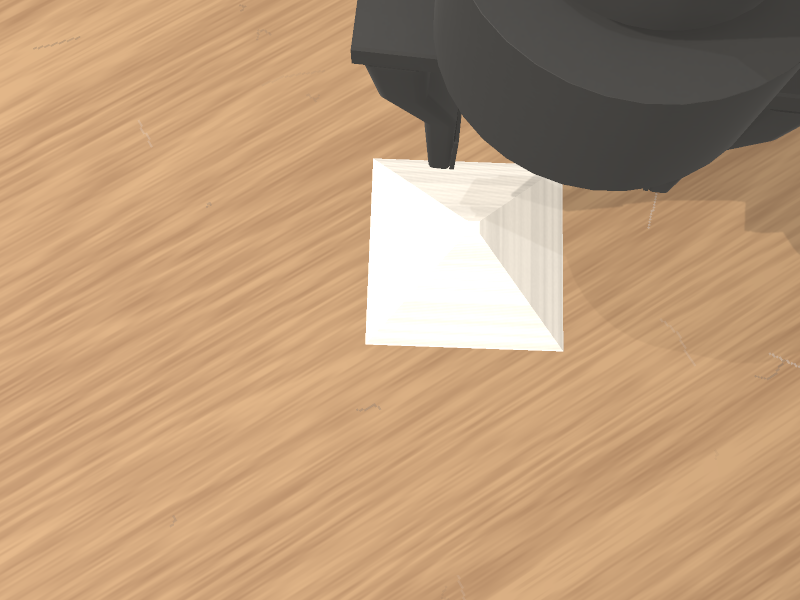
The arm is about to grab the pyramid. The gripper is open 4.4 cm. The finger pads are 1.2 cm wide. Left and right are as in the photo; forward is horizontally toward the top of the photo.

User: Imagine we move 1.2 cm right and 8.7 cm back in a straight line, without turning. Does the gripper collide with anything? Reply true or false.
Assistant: false
